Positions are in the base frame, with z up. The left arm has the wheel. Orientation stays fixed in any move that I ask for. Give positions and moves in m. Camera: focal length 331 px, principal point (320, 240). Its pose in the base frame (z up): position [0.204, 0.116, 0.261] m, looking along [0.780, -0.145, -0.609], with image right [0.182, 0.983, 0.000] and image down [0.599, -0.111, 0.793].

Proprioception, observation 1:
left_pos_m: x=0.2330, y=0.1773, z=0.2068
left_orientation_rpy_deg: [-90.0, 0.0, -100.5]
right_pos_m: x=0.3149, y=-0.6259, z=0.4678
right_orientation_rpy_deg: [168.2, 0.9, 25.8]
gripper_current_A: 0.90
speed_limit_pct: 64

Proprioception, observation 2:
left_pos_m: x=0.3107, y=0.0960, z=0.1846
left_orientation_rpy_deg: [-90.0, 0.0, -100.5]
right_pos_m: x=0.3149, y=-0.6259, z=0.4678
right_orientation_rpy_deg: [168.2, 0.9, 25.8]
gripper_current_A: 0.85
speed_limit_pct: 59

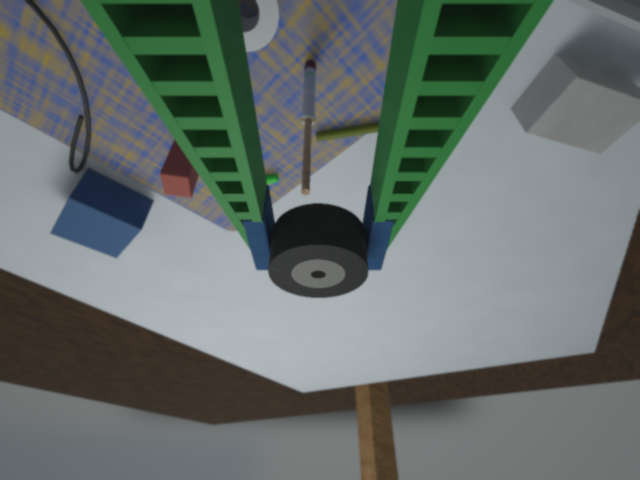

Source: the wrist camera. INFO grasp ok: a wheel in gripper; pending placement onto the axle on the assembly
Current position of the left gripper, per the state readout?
x=0.3107, y=0.0960, z=0.1846

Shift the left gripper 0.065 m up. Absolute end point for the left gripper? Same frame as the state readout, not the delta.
x=0.3107, y=0.0960, z=0.2496

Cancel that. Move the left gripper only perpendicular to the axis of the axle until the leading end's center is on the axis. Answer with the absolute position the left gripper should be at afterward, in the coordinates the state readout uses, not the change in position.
x=0.3158, y=0.0890, z=0.1846
